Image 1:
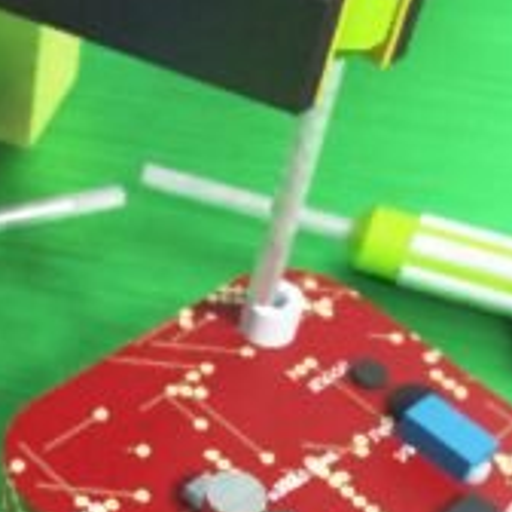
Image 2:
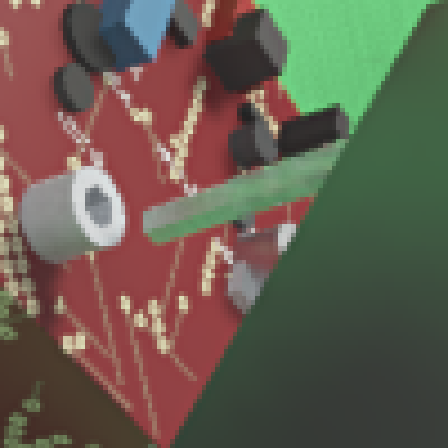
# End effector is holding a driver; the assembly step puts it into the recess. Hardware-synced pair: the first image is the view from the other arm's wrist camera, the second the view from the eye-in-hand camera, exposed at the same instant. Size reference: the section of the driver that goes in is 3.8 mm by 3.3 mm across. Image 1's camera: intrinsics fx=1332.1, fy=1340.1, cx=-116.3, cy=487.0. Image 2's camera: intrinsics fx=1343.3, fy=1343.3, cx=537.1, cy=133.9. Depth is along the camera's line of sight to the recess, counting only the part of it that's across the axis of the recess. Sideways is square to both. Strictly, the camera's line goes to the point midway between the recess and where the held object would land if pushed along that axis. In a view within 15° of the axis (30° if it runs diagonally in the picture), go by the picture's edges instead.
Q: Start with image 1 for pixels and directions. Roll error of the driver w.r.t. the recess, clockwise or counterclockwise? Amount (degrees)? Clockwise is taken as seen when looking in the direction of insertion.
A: Unclear from this view: probably between 9 deg clockwise and 30 deg counterclockwise. A closer look or another angle would help.
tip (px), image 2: (152, 226)
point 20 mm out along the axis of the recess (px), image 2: (289, 145)
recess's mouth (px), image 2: (99, 206)
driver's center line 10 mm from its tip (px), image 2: (241, 196)
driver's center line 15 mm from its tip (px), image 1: (286, 208)
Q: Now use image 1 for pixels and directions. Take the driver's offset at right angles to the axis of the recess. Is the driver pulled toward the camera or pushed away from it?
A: pulled
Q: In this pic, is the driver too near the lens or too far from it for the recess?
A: Too near
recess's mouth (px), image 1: (275, 298)
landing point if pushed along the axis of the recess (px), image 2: (127, 234)
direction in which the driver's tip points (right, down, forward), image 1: [-0.01, 0.68, 0.74]
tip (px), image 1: (260, 299)
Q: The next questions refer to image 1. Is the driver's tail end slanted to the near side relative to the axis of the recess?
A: no
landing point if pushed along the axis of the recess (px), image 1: (256, 314)
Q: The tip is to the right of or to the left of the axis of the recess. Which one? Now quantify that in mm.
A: 1.9 mm left
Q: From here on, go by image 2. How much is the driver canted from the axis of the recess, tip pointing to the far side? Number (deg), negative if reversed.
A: +4
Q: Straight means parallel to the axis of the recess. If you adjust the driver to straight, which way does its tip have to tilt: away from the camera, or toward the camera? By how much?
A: Toward the camera, 4 degrees
